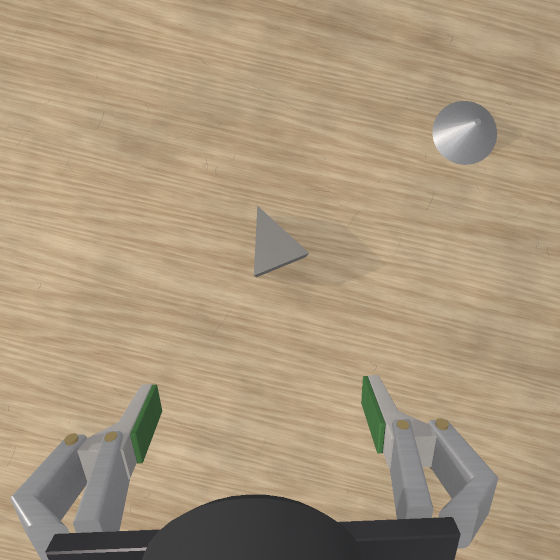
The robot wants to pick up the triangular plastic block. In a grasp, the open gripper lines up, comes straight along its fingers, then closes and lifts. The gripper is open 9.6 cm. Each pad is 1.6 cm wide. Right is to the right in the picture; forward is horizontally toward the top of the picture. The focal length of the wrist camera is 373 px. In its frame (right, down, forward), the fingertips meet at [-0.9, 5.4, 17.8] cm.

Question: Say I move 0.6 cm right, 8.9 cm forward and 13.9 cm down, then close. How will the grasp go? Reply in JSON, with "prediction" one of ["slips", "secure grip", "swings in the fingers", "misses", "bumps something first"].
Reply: {"prediction": "secure grip"}

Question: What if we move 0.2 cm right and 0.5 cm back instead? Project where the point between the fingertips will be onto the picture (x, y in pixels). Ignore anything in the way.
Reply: [264, 403]

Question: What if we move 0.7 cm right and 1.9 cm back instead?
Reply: [276, 433]

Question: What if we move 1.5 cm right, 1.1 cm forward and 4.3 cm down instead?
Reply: [289, 354]

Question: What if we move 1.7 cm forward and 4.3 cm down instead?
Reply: [264, 345]

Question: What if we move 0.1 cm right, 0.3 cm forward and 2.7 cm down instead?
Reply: [264, 375]

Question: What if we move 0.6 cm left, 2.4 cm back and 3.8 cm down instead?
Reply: [253, 417]

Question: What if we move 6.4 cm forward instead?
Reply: [261, 259]

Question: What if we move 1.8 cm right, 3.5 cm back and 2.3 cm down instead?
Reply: [296, 448]
